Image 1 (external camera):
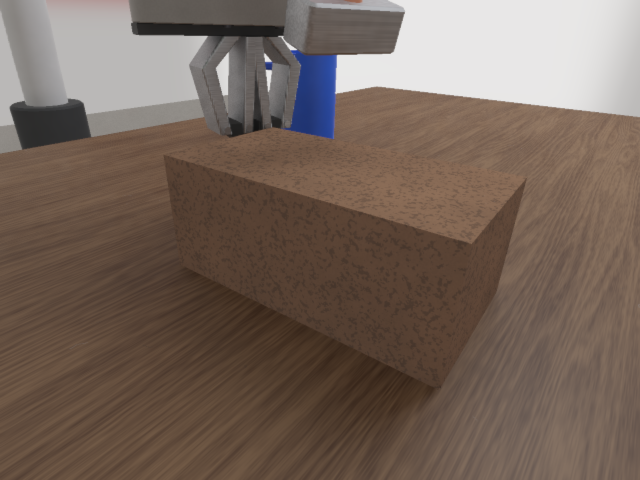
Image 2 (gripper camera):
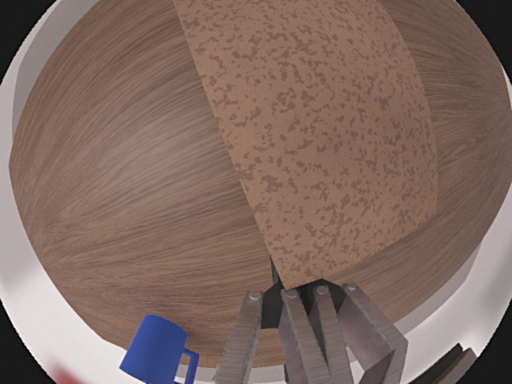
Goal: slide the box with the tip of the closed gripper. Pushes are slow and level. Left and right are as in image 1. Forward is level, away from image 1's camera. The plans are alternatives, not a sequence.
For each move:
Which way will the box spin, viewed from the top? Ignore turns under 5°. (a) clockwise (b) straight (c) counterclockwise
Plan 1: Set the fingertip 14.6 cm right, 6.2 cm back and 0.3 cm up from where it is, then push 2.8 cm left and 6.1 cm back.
a
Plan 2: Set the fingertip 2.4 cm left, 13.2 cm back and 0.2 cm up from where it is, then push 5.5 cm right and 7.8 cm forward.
a
